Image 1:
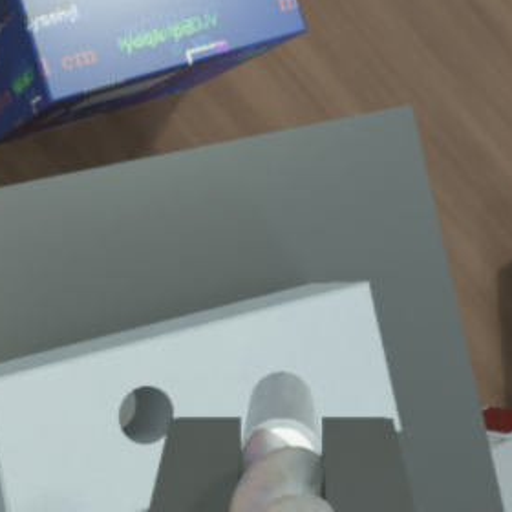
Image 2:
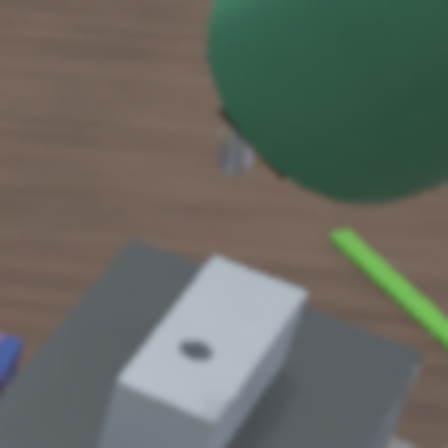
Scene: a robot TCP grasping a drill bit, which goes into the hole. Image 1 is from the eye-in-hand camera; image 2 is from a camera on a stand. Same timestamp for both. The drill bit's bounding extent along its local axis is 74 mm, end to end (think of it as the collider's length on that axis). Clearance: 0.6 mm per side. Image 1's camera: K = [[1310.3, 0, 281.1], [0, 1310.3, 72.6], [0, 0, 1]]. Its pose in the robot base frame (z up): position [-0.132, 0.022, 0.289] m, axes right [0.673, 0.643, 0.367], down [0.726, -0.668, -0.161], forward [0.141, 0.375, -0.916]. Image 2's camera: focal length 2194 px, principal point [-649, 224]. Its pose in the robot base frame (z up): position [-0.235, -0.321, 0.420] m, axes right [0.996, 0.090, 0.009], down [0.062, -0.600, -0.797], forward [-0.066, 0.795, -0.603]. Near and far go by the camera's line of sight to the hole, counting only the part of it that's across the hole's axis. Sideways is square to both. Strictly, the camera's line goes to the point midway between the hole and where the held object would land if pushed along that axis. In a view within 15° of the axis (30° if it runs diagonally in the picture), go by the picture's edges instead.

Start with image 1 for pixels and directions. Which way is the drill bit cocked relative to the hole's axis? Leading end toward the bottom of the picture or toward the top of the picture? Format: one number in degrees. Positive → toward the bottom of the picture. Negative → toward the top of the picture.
-8
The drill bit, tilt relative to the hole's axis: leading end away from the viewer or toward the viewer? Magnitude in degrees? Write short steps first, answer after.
Leading end at [281, 403]
30 mm back along its center line: [281, 455]
If it were straight, that would be at [427, 430]
The difference has a component of 125.3 px toward the viewer
At about 12.19 px/mm, that's 125.3 / 12.19 = 10.3 mm
Its rear end leans asin(10.3 / 30) = 20° that way, so its leading end points away from the viewer
Answer: away, 20 degrees
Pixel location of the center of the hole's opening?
[146, 415]
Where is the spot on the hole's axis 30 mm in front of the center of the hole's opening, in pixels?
[222, 437]
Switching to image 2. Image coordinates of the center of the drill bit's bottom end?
[233, 164]
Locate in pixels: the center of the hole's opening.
[196, 350]
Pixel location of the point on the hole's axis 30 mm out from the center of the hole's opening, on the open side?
[232, 237]
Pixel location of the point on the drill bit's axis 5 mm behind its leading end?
[235, 149]
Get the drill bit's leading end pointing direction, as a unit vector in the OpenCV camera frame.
[0.24, 0.58, 0.78]
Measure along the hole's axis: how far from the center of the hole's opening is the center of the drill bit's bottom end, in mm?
45.5 mm
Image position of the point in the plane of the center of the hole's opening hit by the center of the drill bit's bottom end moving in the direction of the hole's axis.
[179, 338]
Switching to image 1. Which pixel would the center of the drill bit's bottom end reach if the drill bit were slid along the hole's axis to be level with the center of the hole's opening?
[151, 378]
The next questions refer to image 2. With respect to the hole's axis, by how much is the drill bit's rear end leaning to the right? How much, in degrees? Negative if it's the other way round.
-6
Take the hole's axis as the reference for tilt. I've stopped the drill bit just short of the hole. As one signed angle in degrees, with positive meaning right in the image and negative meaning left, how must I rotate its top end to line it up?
6°
